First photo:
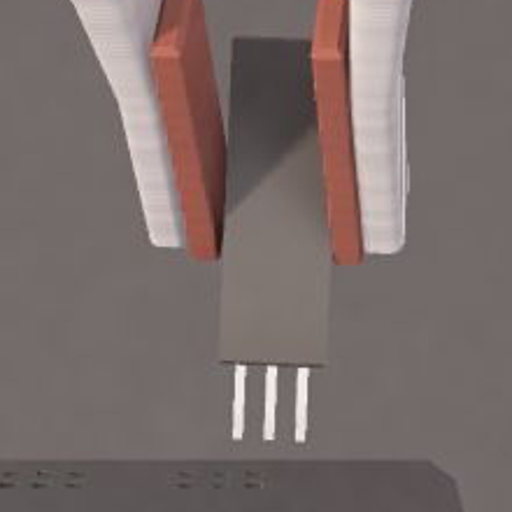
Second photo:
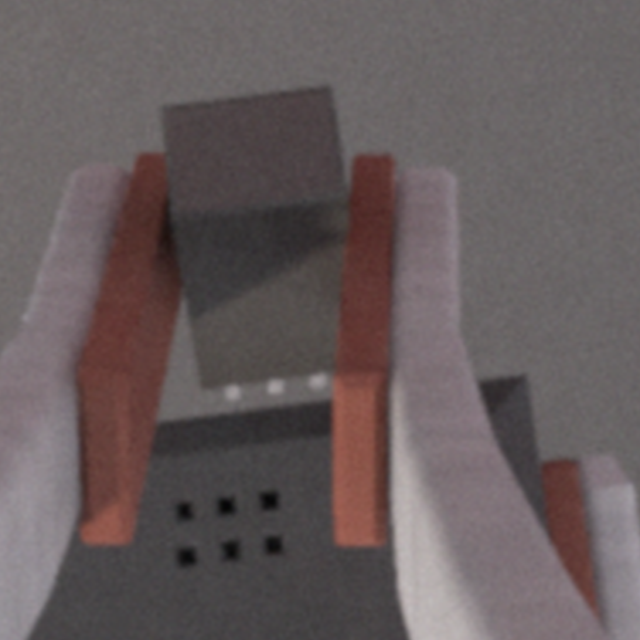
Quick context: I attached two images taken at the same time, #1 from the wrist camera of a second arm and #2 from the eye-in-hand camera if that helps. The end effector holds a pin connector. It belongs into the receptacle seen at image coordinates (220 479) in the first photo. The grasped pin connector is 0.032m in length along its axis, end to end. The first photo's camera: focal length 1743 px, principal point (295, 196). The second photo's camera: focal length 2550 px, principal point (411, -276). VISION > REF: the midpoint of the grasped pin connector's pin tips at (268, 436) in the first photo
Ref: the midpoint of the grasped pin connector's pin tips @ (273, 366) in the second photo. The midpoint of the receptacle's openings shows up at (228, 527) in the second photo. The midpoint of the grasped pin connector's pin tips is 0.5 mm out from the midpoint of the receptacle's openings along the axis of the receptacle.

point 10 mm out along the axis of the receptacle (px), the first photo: (219, 353)
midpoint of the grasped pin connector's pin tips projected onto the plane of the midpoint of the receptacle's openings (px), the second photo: (273, 367)

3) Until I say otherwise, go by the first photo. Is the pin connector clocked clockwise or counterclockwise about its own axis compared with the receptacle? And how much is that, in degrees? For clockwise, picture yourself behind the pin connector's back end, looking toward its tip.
1.1° counterclockwise
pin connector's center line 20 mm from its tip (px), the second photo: (261, 243)

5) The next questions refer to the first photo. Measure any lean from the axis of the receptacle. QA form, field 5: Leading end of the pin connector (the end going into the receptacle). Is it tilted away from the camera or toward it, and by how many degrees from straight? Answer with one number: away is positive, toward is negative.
-8.8°

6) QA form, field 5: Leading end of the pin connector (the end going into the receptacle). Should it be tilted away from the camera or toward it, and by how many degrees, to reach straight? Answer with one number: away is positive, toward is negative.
8.8°
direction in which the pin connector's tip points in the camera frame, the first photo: [-0.04, 1.00, 0.02]

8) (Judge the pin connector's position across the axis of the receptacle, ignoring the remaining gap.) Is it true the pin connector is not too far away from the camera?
No

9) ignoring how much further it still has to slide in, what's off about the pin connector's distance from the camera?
it's too far
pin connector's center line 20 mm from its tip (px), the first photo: (279, 192)
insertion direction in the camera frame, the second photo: [0.01, 0.40, 0.92]
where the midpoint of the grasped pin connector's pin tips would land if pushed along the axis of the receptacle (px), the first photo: (268, 442)

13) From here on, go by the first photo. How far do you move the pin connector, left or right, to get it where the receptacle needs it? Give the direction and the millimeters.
3.8 mm left

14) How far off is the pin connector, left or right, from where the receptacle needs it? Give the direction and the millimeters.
3.8 mm right
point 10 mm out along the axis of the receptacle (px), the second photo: (215, 506)

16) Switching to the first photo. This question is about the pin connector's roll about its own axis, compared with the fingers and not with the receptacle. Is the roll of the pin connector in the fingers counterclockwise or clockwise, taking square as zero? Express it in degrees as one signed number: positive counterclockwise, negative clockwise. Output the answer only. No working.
9.0

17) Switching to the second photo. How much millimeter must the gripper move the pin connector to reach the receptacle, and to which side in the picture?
2.4 mm to the left

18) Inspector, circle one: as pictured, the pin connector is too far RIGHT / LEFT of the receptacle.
Right
